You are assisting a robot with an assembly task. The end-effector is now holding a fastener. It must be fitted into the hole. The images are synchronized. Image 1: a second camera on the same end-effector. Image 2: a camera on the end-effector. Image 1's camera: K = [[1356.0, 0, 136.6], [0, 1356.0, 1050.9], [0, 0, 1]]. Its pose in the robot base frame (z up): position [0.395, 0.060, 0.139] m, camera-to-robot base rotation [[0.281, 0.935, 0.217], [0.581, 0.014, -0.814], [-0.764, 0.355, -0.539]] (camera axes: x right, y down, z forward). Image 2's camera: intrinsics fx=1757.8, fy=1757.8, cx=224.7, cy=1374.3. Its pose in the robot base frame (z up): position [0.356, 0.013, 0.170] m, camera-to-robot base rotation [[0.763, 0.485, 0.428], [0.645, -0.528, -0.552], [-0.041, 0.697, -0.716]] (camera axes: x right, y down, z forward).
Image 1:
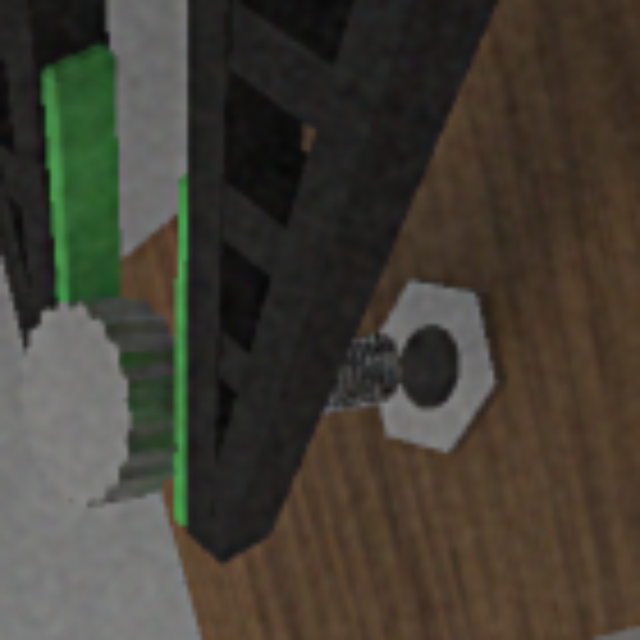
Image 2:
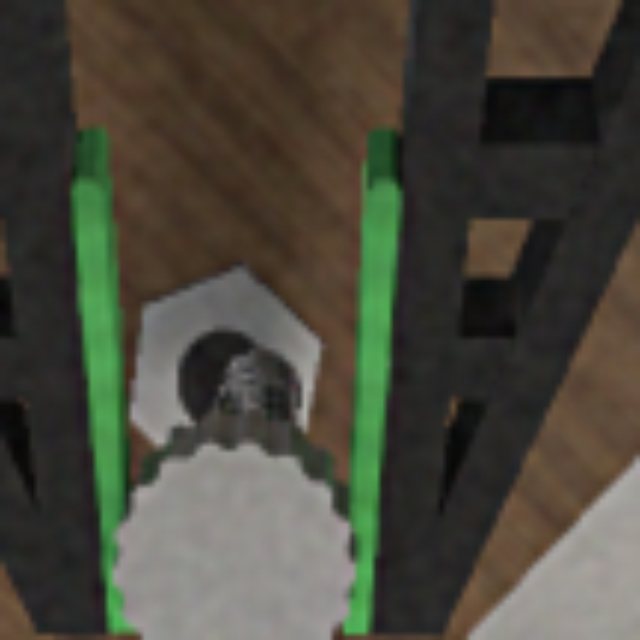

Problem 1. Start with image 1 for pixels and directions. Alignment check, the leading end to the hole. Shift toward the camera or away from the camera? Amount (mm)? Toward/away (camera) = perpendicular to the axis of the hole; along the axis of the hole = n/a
Away, 3.4 mm
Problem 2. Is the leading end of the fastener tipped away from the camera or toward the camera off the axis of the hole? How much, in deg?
Toward, 1°
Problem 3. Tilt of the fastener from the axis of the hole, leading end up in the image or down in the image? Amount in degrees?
0°
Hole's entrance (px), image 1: [429, 367]
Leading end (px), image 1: [379, 369]
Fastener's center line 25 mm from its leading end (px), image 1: [118, 401]
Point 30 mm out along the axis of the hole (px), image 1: [148, 403]
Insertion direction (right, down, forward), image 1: [0.76, -0.35, 0.54]
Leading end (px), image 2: [261, 391]
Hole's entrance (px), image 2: [224, 382]
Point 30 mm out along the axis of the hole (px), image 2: [200, 548]
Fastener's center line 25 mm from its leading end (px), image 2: [238, 545]
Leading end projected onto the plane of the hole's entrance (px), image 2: [265, 345]
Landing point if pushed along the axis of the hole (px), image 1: [463, 358]
